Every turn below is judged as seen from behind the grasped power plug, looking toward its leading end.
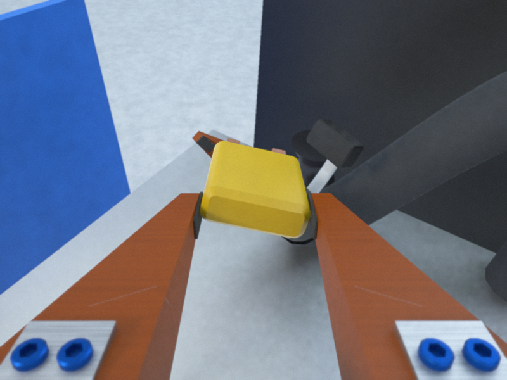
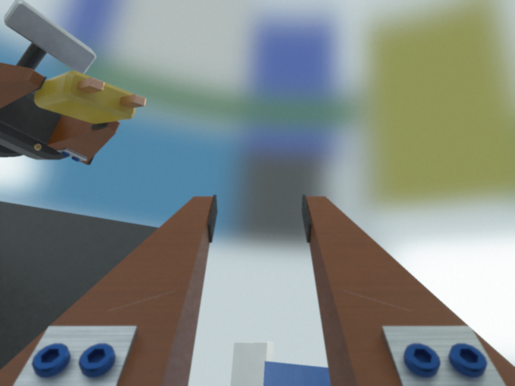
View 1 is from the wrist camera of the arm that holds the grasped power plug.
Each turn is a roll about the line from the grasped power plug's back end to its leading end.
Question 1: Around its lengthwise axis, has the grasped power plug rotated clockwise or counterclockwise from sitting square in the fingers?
clockwise
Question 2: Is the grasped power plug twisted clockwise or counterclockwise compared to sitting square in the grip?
clockwise
